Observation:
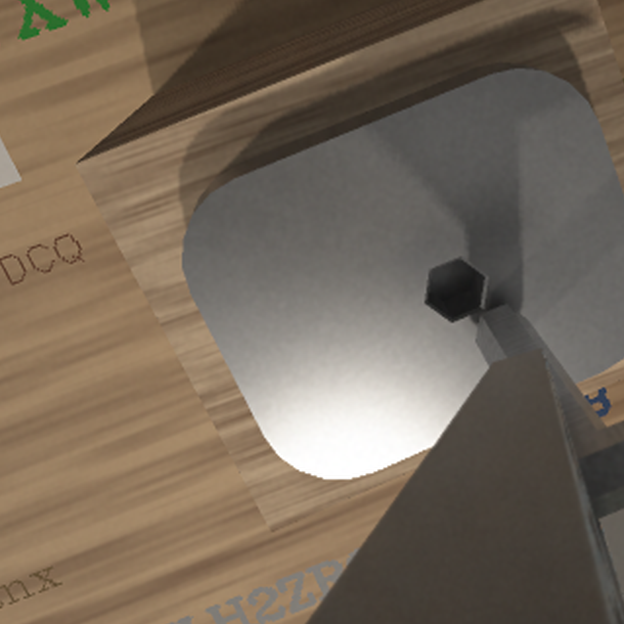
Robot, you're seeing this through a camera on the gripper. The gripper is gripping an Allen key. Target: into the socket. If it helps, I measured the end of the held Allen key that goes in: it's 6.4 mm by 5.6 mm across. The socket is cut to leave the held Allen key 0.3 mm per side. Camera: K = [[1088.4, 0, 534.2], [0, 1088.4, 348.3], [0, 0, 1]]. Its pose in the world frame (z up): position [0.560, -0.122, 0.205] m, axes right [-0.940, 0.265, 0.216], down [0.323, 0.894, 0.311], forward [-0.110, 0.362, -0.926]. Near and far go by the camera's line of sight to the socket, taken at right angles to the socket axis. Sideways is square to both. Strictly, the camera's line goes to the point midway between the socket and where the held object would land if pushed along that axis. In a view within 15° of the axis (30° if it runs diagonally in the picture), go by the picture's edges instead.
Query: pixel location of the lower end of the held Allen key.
[501, 329]

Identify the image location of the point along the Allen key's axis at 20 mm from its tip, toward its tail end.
[540, 392]

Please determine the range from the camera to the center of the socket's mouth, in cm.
12.2 cm

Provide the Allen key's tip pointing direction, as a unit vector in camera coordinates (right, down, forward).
[-0.22, -0.31, 0.93]

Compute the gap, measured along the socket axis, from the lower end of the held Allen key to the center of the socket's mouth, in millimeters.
2

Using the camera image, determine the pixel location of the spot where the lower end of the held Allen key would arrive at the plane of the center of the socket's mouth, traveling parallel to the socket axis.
[497, 323]

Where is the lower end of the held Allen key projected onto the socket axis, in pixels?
[460, 295]

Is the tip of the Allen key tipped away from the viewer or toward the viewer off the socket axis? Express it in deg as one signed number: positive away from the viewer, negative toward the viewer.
0

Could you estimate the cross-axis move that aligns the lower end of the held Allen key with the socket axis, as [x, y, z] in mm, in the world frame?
[3.2, -5.3, 0.0]

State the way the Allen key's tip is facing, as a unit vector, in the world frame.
[0.00, 0.00, -1.00]

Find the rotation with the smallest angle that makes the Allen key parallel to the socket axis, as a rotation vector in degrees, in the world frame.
[0, 0, 0]

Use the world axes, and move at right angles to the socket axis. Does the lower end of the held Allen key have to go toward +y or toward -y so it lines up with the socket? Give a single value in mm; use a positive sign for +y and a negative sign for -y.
-5

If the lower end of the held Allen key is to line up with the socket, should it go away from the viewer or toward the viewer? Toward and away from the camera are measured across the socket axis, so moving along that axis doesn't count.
Toward

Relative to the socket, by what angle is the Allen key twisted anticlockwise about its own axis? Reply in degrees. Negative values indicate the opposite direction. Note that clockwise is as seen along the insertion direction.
-2
